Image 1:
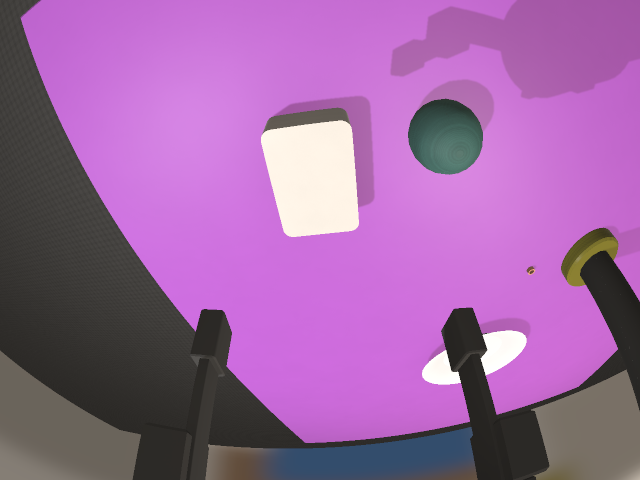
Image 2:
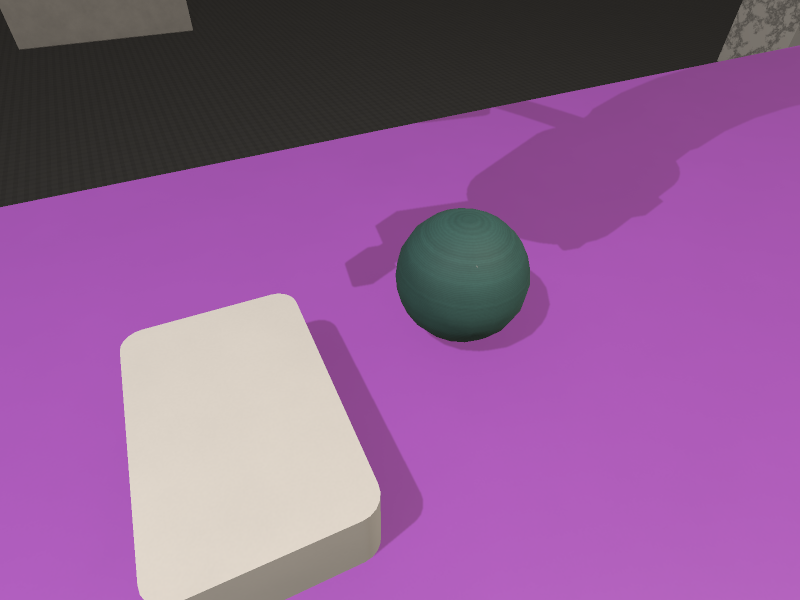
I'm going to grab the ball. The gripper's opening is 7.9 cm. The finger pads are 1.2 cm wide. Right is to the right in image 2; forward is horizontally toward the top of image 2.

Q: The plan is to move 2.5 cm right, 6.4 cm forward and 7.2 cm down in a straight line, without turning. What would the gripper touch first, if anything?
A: Nothing
